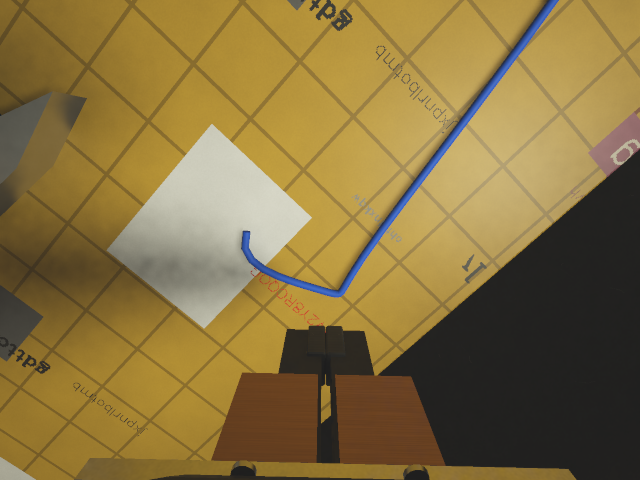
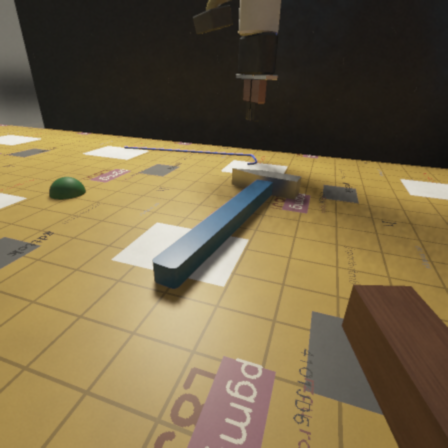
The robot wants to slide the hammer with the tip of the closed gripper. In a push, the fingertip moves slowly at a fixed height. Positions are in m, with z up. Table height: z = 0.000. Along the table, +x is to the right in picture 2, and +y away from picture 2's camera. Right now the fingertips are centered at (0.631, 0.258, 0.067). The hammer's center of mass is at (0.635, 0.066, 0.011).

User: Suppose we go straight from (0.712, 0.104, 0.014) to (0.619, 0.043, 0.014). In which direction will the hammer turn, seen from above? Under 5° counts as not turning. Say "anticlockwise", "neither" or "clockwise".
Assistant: clockwise
